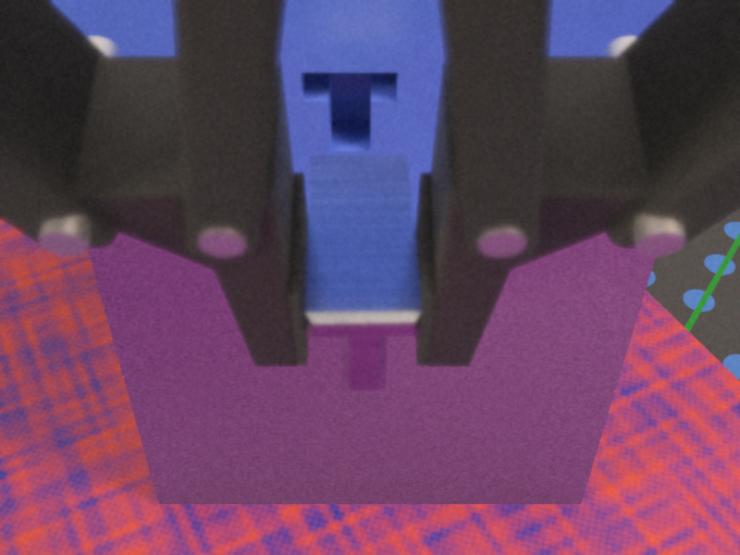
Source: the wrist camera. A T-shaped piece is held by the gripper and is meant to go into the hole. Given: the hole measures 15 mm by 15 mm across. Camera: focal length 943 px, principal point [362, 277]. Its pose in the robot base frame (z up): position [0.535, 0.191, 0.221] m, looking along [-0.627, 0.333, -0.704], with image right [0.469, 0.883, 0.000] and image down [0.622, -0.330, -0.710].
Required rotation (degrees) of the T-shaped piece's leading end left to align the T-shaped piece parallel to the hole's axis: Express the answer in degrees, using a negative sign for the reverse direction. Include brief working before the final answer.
Leading end at [359, 190]
30 mm back along its center line: [363, 333]
If it were straight, that would be at [358, 340]
The difference has a component of 4.5 px right
At about 7.89 px/mm, that's 4.5 / 7.89 = 0.6 mm
Its rear end leans asin(0.6 / 30) = 1° that way, so its leading end points left
Answer: -1
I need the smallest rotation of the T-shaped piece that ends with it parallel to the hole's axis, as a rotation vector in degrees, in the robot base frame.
[1, 2, -1]
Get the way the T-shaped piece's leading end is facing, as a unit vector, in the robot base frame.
[-0.89, 0.45, -0.05]
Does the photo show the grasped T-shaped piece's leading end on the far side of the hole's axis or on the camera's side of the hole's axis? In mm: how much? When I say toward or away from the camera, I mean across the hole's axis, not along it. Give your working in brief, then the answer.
Leading end at [359, 190], hole at [350, 113]
Gap along the axis ≈ 16.1 mm
Pushed straight in, it lands at [359, 126]
Its miss has a component of 13.3 px away from the camera
Scale that way ≈ 5.14 px/mm
Offset = 13.3 / 5.14 = 2.6 mm
Answer: Far side, 2.6 mm
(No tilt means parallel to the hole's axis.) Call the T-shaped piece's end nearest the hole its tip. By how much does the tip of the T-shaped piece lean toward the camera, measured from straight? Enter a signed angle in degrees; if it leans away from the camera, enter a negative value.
-3°
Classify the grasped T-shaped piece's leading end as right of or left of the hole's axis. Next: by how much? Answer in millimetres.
Right, 1.5 mm
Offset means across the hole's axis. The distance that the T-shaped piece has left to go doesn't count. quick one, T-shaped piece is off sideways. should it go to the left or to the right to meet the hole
to the left
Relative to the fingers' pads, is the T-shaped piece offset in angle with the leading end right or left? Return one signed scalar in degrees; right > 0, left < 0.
-1
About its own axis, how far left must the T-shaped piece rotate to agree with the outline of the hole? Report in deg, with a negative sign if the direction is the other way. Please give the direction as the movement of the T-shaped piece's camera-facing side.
0
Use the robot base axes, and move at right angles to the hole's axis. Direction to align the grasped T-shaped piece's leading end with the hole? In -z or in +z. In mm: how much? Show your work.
Move right ≈ -1.5 mm, along [0.47, 0.88, -0.01]
Move away from the camera ≈ -2.6 mm, along [-0.01, -0.01, -1.00]
z: -1.5 × -0.01 + -2.6 × -1.0 = 2.6 mm
Answer: +z, 2.6 mm
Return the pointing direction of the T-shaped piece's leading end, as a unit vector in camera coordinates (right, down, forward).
[-0.02, -0.67, 0.74]
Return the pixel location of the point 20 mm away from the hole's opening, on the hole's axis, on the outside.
[348, 193]
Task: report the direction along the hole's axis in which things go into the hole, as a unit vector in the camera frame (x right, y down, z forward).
[0.00, -0.70, 0.71]
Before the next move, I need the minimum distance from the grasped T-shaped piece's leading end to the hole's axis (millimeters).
3.0 mm
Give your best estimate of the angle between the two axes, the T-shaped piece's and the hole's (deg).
3 degrees
